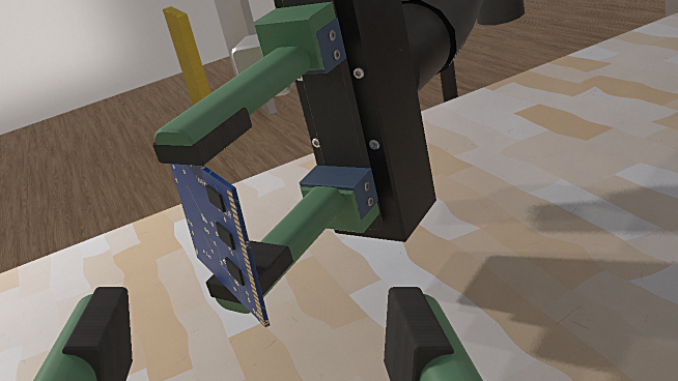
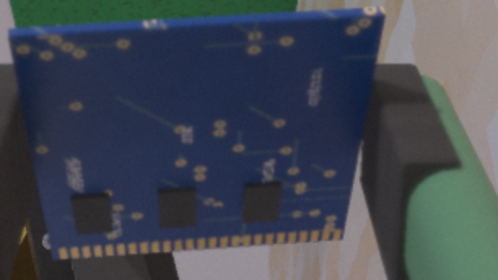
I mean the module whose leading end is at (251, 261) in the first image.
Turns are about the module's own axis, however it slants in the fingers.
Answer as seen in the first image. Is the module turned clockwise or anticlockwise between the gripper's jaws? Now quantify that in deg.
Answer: Clockwise, 4.3 deg
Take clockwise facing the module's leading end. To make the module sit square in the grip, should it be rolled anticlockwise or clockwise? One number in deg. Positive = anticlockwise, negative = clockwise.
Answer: 4.3
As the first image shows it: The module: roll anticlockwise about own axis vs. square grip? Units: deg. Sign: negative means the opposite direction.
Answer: -4.3
